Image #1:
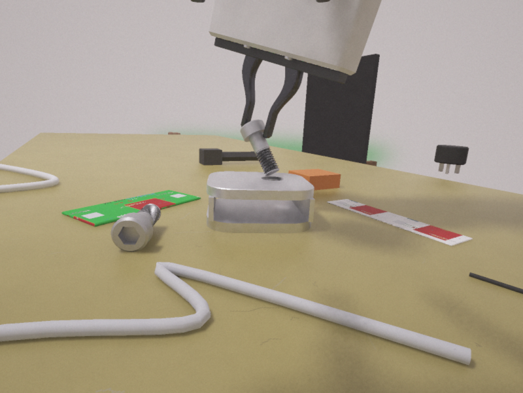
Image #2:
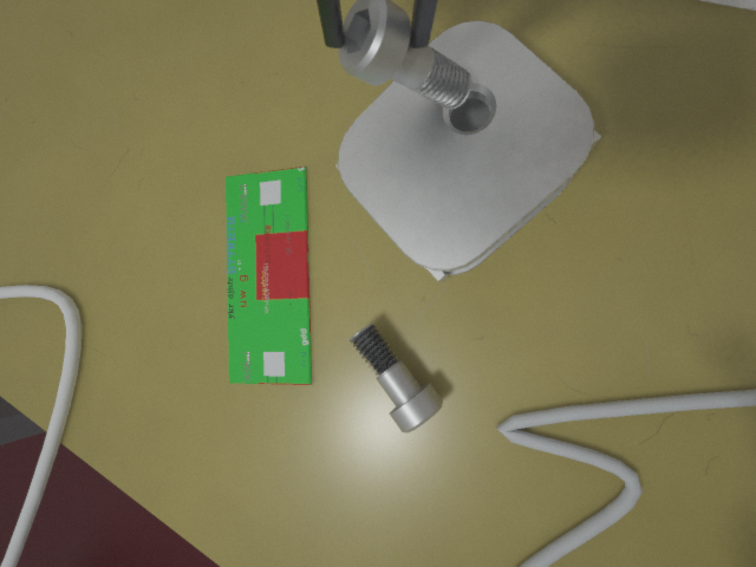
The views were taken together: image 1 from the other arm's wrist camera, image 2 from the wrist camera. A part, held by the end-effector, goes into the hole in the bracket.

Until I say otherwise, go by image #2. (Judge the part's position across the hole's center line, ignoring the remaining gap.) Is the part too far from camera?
Yes

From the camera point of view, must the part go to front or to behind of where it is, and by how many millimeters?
To front, 5.1 mm

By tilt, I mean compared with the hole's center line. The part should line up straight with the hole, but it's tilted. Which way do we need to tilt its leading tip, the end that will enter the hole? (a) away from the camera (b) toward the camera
a

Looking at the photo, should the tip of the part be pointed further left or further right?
It should be pointed further left.

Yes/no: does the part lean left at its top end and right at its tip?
yes

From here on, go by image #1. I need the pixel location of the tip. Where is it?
[272, 172]

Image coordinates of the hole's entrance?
[272, 178]

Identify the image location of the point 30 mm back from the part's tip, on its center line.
[256, 136]

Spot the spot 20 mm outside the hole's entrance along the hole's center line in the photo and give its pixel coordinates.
[274, 150]

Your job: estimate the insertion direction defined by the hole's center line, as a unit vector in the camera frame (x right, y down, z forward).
[-0.05, 0.97, 0.24]

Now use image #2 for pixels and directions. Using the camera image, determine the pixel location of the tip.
[457, 90]

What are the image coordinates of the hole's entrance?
[469, 109]

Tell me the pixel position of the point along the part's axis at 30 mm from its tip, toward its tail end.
[385, 48]

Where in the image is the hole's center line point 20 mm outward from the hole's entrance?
[466, 73]

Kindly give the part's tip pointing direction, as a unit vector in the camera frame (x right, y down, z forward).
[0.75, 0.03, 0.66]

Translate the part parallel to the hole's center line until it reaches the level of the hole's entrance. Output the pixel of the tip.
[457, 95]

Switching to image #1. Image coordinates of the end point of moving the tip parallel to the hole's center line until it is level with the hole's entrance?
[272, 176]

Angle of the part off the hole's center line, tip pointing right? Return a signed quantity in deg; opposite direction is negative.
27

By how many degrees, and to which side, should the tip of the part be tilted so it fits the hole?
27° to the left
